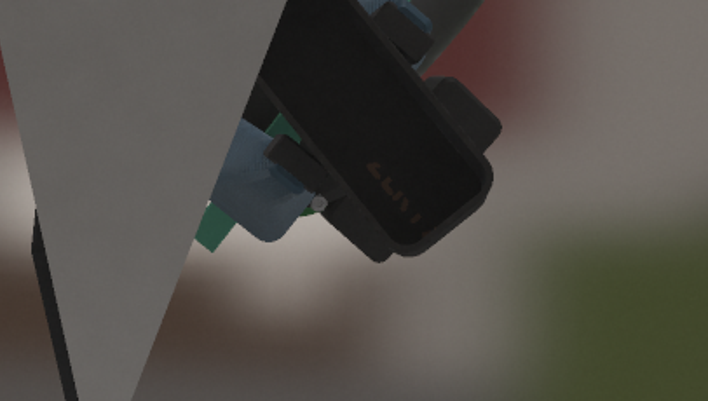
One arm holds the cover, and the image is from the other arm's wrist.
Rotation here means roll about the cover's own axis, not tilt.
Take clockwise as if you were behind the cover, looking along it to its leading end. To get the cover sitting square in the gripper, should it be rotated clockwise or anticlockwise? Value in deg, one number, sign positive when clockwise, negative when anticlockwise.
+11.6
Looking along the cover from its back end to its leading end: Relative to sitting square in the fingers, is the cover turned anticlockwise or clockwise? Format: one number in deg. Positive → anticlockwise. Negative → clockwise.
+11.6
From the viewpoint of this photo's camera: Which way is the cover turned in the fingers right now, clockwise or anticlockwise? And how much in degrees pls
Clockwise, 11.6 degrees
